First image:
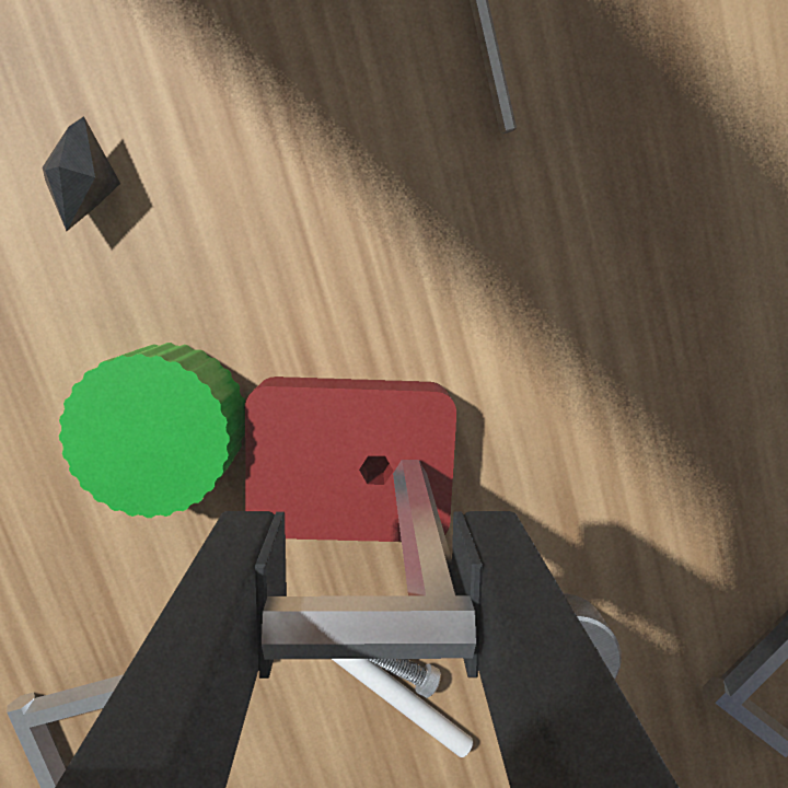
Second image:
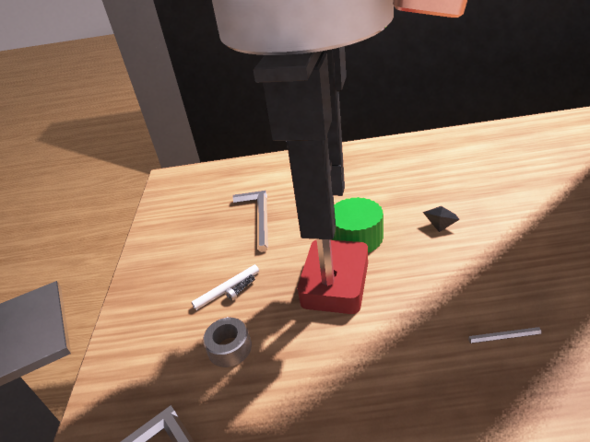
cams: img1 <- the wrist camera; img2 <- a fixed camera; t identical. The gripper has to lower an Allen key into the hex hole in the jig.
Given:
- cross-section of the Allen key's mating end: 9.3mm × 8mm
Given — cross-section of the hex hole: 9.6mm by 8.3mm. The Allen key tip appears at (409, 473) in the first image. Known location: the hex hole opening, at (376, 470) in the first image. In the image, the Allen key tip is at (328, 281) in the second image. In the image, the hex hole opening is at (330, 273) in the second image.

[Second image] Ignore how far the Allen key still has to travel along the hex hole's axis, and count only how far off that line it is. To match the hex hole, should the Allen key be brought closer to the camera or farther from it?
Farther
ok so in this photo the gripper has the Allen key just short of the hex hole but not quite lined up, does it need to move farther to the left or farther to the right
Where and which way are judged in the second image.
farther to the right
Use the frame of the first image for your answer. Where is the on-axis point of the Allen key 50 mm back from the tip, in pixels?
(425, 550)
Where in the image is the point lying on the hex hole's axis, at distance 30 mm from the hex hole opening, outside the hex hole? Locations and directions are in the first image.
(377, 509)
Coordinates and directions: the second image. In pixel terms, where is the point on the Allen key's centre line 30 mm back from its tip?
(324, 249)
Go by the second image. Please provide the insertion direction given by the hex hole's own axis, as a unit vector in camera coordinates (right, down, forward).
[0.12, 0.78, 0.61]
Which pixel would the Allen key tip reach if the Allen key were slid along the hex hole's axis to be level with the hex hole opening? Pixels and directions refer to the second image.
(328, 282)
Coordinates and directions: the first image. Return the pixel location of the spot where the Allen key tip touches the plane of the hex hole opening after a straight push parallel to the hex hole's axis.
(409, 471)
